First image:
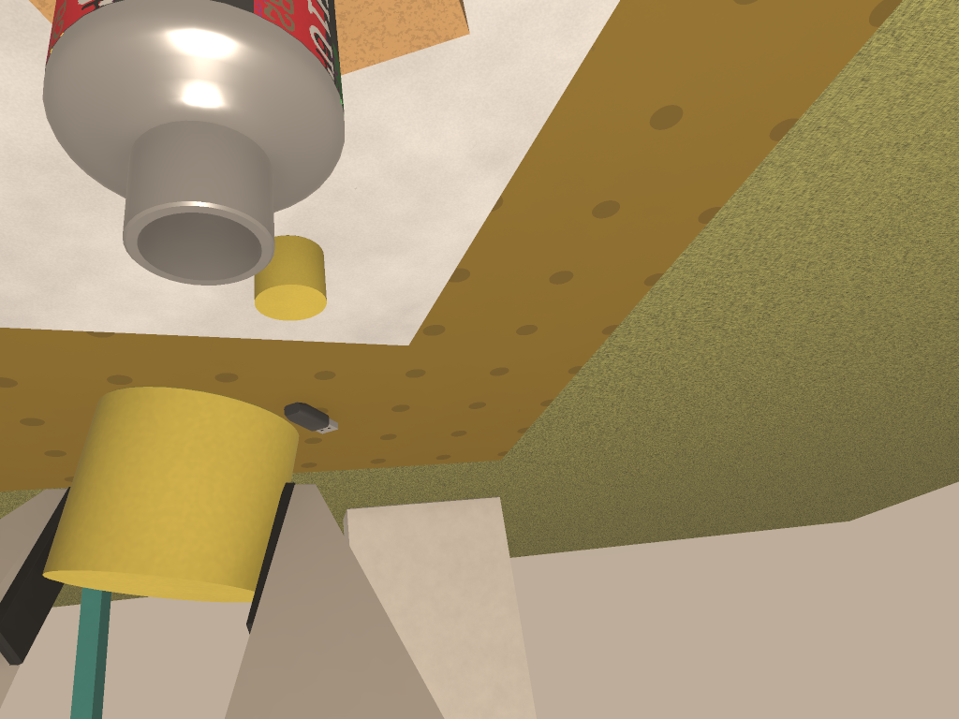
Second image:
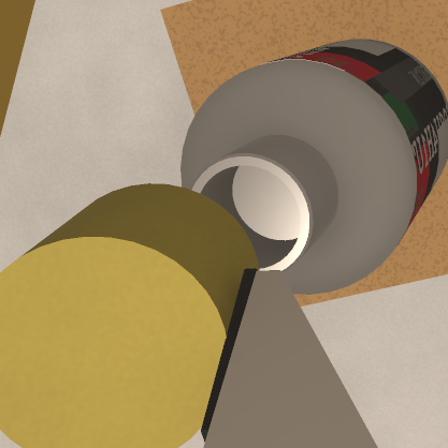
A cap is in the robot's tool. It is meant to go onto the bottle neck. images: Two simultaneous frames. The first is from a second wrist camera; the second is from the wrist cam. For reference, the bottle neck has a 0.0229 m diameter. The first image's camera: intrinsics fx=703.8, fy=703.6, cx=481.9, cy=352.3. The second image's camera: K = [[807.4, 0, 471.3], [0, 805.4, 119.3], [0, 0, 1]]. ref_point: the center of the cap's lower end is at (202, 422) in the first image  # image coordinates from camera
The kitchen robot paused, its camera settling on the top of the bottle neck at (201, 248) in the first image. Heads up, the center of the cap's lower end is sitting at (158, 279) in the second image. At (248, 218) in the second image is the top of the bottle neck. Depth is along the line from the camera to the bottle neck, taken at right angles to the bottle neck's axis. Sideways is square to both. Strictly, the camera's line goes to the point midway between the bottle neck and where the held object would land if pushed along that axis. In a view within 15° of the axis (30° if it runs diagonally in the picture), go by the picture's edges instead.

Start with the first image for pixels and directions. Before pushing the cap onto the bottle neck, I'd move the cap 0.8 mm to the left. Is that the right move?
Not yet. Swing the cap's back end 11° to the right and 4° nearer to the camera, pivoting on its leading end. Then make that move, and push it straight on.
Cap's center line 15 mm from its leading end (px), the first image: (176, 527)
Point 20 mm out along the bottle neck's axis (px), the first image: (198, 358)
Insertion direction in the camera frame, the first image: [-0.15, -0.89, 0.43]
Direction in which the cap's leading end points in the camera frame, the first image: [0.06, -0.90, 0.44]
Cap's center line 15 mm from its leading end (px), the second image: (123, 326)
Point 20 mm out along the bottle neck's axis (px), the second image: (196, 257)
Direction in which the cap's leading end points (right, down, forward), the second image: [-0.10, -0.17, 0.98]
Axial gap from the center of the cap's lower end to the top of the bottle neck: 30.2 mm
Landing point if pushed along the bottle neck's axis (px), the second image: (243, 215)
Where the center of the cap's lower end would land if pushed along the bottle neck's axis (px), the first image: (206, 250)
